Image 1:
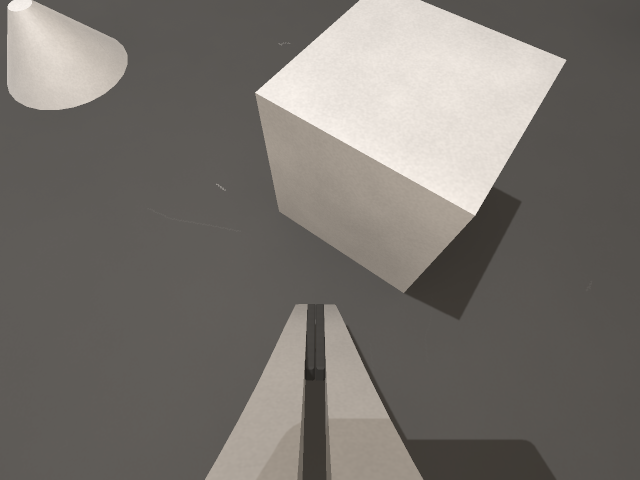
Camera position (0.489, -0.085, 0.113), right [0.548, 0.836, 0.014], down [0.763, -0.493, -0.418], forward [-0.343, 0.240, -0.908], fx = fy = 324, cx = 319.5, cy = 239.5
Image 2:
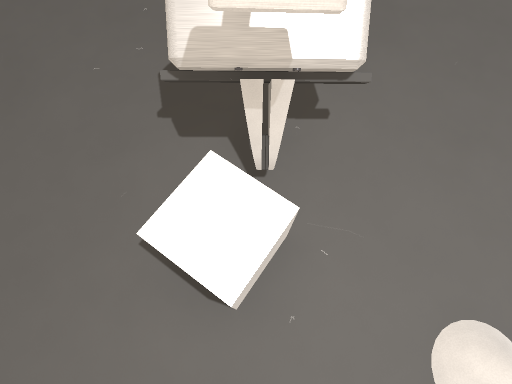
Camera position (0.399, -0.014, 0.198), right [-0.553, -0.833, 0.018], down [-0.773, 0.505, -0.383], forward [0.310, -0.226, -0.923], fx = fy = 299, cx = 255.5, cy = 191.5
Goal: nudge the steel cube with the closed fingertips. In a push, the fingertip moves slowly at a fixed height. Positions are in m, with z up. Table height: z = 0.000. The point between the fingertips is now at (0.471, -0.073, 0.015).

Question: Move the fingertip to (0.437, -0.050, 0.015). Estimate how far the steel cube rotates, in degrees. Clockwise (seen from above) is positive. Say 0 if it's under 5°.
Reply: 14

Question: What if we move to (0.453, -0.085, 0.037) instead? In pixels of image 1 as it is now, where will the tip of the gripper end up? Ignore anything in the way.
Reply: (238, 256)

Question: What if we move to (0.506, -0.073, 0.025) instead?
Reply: (398, 426)
